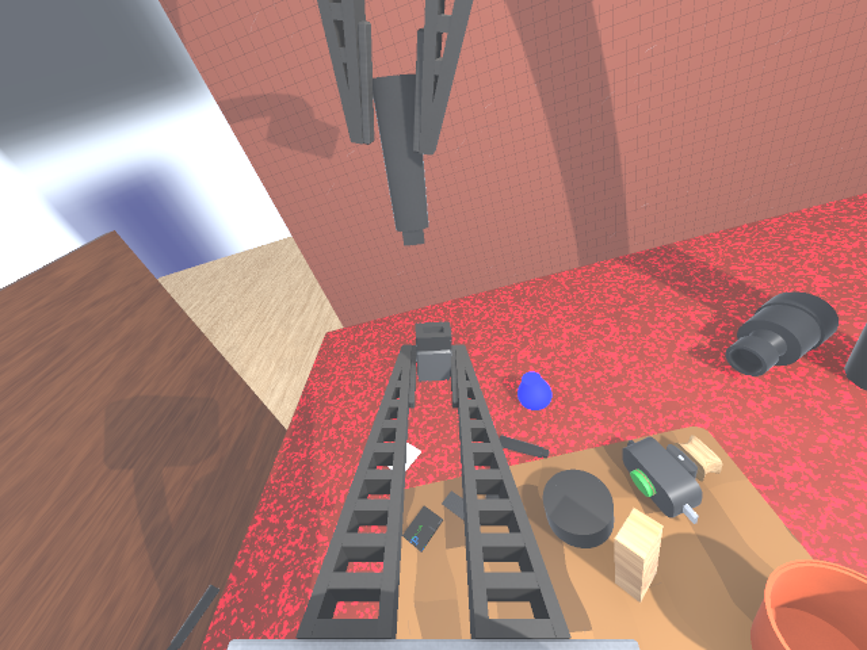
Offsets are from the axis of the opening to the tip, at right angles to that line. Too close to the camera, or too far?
Too far.

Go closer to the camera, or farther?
Closer.

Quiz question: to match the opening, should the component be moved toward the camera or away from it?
Toward it

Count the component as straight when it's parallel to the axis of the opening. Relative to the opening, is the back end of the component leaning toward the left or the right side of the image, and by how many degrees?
Toward the left side, 5 degrees

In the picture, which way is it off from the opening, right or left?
left

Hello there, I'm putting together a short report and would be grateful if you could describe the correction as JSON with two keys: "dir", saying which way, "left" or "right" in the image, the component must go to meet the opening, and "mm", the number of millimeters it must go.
{"dir": "right", "mm": 6.2}

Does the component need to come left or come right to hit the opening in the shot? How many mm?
Right, 6.2 mm

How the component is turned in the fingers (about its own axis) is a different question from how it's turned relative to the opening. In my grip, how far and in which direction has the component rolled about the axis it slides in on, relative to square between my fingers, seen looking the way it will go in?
17° counterclockwise

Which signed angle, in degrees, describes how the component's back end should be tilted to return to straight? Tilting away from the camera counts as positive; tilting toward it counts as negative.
-6°

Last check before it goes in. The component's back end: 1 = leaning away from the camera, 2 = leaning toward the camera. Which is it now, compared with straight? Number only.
1
